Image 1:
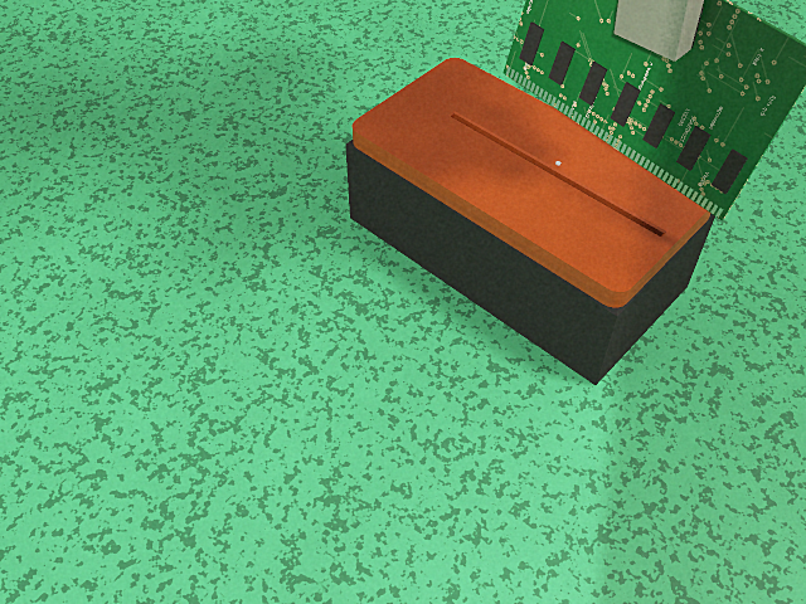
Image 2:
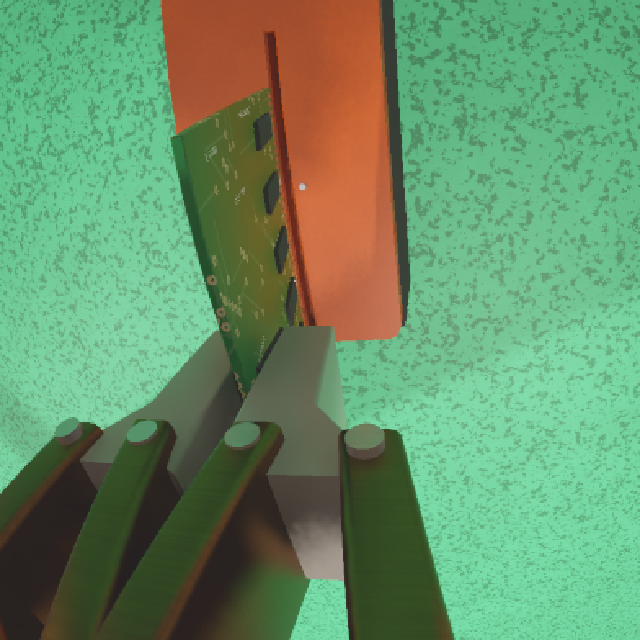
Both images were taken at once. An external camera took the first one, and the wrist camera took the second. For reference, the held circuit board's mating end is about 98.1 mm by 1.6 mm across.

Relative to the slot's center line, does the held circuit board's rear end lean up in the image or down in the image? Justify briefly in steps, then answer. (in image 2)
Leading end at (292, 266)
20 mm back along its center line: (284, 303)
If it were straight, that would be at (270, 297)
The difference has a component of 6.9 px down in the image
At about 3.8 px/mm, that's 6.9 / 3.8 = 1.8 mm
Its rear end leans asin(1.8 / 20) = 5° that way, so its leading end points up in the image
So: down
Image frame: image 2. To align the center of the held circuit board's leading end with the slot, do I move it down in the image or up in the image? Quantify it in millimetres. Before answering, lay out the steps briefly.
Leading end at (292, 266), slot at (288, 188)
Gap along the axis ≈ 21.3 mm
Pushed straight in, it lands at (310, 241)
Its miss has a component of 54.5 px down in the image
Scale that way ≈ 3.06 px/mm
Offset = 54.5 / 3.06 = 17.8 mm
So: 17.8 mm up
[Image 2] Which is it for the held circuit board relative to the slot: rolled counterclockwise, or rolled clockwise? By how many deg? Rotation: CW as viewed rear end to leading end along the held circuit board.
2 degrees clockwise
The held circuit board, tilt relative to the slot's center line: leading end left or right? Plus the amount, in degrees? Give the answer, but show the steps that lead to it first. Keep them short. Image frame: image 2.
Leading end at (292, 266)
20 mm back along its center line: (284, 303)
If it were straight, that would be at (270, 297)
The difference has a component of 13.0 px right
At about 3.87 px/mm, that's 13.0 / 3.87 = 3.4 mm
Its rear end leans asin(3.4 / 20) = 10° that way, so its leading end points left
So: 10 degrees left
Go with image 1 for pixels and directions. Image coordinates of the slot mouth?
(550, 169)
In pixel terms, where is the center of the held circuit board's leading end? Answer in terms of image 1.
(607, 142)
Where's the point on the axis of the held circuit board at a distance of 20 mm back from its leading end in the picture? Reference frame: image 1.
(627, 95)
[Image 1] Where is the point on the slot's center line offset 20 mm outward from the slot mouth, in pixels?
(558, 128)
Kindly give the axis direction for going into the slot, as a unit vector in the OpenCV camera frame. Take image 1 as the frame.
[-0.01, 0.64, 0.77]
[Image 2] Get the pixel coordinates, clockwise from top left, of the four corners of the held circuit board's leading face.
(264, 98), (270, 97), (319, 391), (315, 391)
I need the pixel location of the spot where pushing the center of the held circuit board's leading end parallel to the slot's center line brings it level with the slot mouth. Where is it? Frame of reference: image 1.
(596, 185)
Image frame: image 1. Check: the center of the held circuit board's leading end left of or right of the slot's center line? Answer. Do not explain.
right
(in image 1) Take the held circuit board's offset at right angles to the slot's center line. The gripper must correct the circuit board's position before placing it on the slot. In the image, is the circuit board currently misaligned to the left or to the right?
To the right
